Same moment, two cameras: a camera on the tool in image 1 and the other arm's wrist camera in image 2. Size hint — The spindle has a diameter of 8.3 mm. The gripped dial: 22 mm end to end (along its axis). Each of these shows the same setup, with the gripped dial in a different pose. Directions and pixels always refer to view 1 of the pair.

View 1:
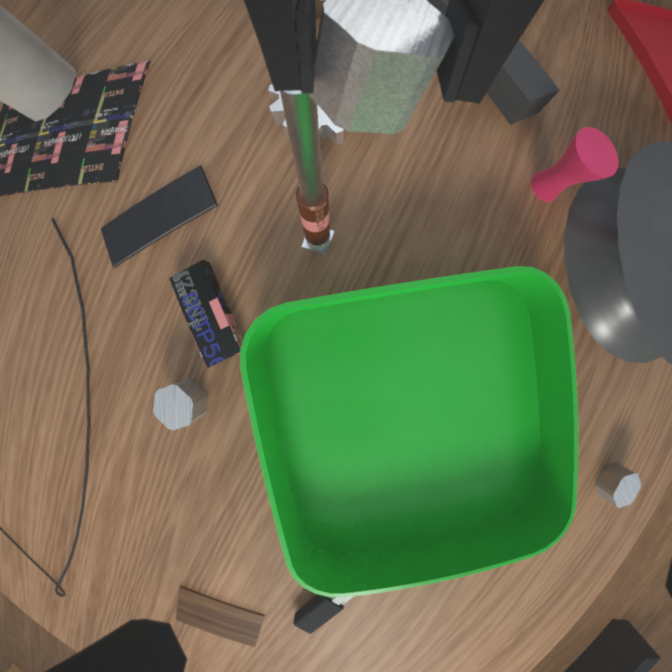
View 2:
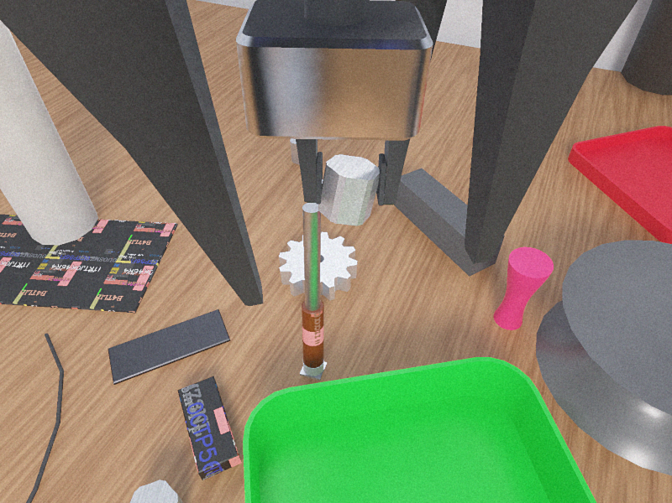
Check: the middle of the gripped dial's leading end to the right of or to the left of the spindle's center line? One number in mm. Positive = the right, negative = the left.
14.3

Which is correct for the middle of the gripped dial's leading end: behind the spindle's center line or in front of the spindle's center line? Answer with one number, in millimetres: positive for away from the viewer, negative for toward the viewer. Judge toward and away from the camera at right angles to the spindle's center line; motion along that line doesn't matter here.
-6.5

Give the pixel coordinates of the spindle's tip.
(296, 80)

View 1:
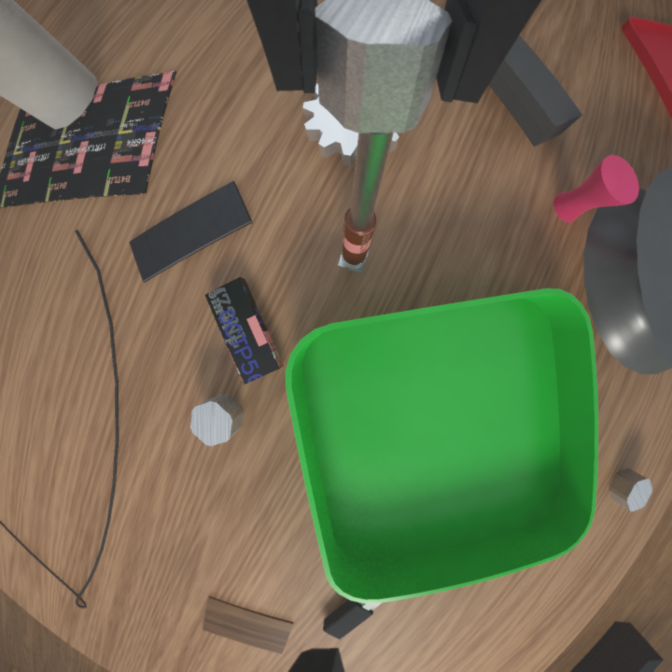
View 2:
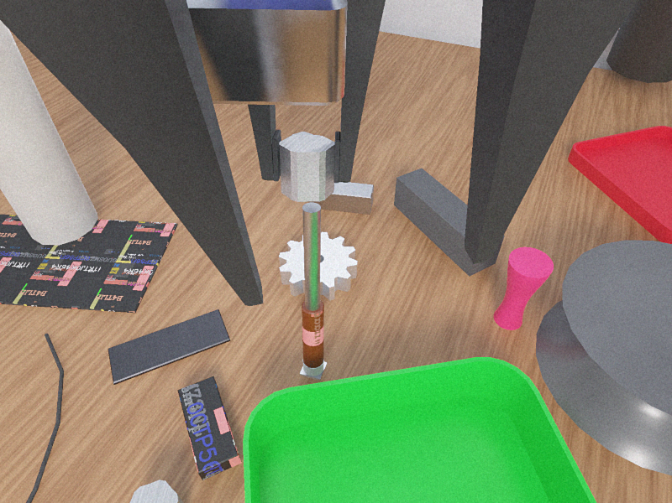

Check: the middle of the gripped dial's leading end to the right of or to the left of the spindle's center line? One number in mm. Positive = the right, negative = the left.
-1.6

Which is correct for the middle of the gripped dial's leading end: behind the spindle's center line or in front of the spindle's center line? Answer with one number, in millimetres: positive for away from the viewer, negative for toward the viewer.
-0.3

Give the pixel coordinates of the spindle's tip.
(378, 120)

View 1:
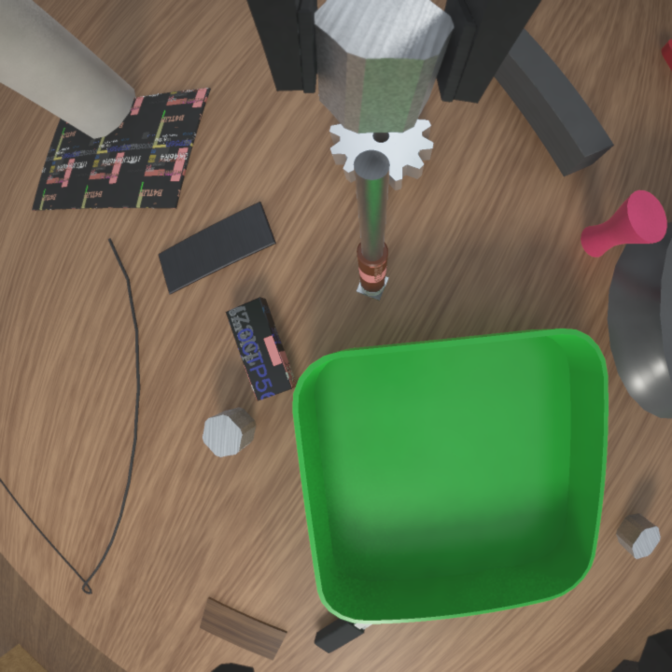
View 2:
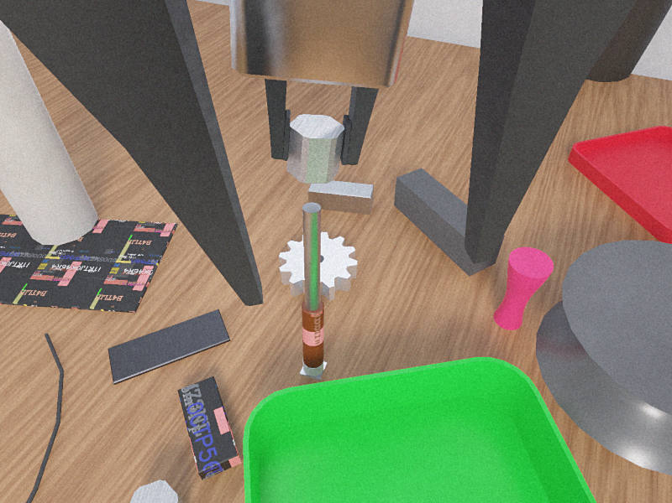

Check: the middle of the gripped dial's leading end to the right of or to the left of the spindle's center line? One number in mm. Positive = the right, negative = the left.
0.8

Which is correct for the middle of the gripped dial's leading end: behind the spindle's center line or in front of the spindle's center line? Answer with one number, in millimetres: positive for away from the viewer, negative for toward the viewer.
10.5

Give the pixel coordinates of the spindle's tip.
(371, 164)

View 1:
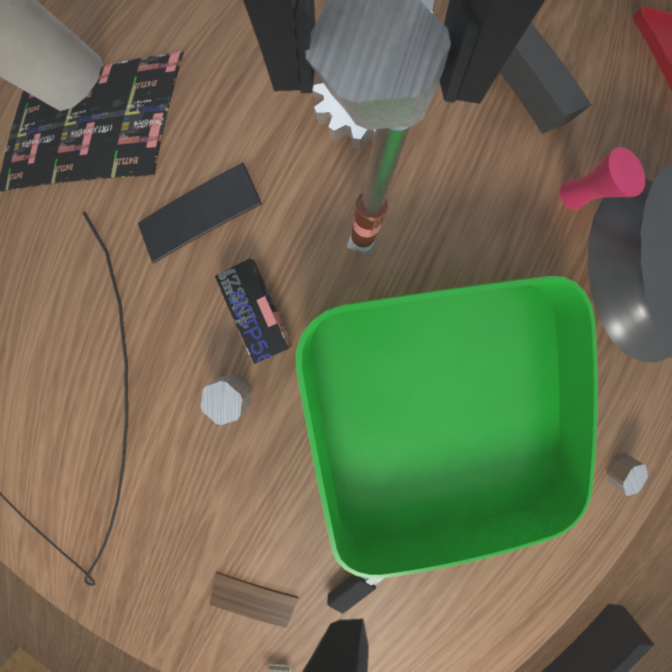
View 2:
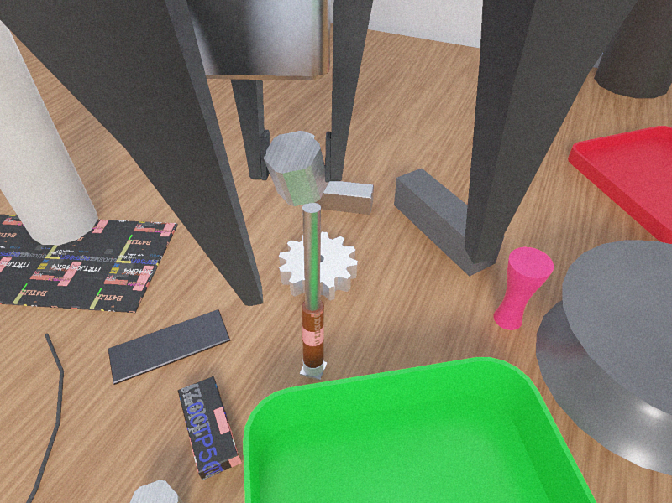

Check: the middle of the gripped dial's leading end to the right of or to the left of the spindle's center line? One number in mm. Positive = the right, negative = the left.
-4.2

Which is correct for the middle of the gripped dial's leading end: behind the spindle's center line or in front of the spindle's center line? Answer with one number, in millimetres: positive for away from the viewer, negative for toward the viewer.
1.4

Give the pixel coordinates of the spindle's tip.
(396, 115)
